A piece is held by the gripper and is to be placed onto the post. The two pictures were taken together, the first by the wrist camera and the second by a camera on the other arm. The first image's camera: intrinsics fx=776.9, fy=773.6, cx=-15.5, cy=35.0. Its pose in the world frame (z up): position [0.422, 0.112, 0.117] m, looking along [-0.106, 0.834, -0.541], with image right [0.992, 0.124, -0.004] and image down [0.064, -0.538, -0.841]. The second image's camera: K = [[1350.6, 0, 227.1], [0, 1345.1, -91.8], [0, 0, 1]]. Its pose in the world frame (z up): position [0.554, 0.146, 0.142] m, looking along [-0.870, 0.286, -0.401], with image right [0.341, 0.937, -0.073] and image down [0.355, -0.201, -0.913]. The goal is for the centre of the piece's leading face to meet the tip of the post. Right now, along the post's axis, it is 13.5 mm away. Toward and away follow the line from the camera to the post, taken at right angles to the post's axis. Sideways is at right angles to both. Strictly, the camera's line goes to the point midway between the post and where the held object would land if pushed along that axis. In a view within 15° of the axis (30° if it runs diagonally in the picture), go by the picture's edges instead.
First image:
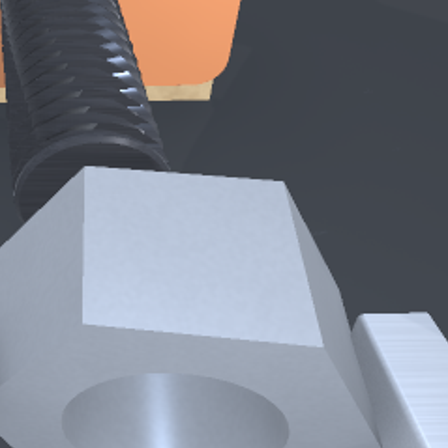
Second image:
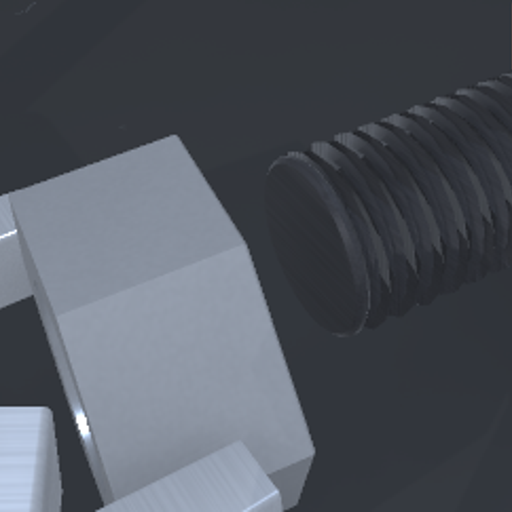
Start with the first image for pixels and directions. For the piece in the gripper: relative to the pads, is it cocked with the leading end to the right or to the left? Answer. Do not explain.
right

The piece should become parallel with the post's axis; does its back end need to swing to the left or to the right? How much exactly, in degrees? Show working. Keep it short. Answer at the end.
Leading end at (160, 271)
20 mm back along its center line: (172, 427)
If it were straight, that would be at (198, 418)
The difference has a component of 27.8 px to the left
At about 9.32 px/mm, that's 27.8 / 9.32 = 3.0 mm
Its back end leans asin(3.0 / 20) = 9° that way, so its leading end points to the right
Answer: right, 9°

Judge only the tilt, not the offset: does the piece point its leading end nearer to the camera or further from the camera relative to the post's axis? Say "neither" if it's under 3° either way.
nearer
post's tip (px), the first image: (94, 199)
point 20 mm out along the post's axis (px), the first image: (116, 316)
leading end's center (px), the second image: (237, 317)
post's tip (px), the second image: (307, 248)
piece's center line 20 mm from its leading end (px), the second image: (72, 383)
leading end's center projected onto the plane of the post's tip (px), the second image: (337, 275)
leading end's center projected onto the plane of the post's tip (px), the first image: (141, 197)
